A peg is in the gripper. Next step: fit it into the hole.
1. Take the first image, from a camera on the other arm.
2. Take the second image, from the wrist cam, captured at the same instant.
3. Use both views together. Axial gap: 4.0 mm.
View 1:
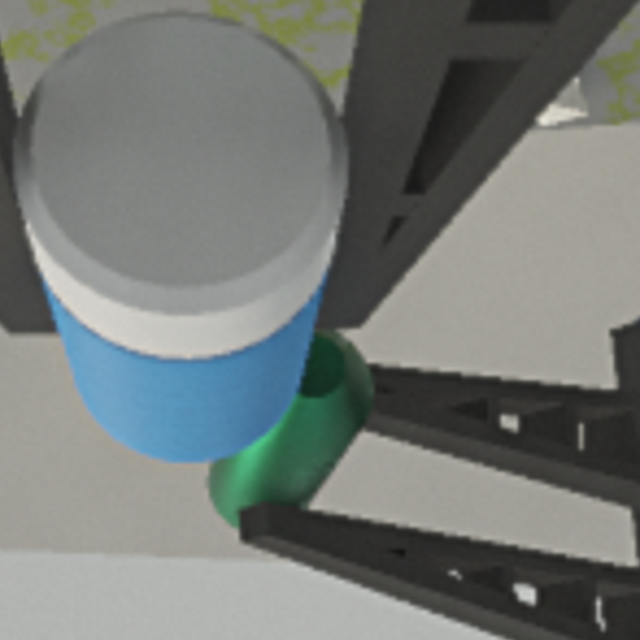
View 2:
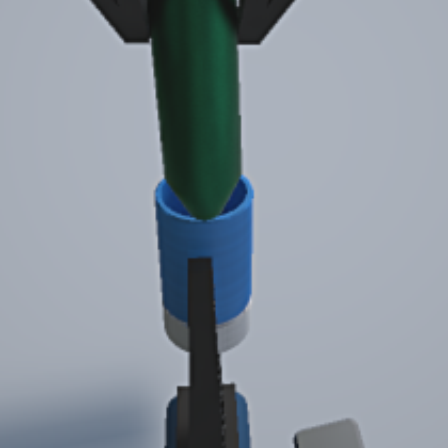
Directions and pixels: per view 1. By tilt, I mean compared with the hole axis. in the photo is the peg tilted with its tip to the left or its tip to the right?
right
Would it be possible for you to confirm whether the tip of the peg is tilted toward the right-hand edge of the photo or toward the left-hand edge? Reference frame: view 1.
It is tilted toward the right-hand edge.
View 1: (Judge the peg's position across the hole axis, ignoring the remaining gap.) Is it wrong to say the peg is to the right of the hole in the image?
No
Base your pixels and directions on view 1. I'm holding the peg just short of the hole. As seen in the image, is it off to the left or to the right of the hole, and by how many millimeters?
To the right, 12 mm
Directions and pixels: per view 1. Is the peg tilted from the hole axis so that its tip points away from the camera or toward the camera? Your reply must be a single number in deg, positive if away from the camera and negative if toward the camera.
-1.5
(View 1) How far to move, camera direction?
2 mm toward the camera.
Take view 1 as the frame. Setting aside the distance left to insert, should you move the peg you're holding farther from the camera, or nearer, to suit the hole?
Nearer
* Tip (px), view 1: [312, 365]
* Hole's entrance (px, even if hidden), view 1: [188, 352]
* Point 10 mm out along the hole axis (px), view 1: [189, 384]
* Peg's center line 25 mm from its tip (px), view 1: [286, 425]
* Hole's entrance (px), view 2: [204, 190]
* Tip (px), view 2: [205, 210]
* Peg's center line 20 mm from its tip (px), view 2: [199, 121]
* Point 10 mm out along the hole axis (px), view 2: [203, 152]
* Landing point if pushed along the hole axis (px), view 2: [206, 226]
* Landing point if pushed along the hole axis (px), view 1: [316, 352]
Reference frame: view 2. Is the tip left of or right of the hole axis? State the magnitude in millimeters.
0 mm
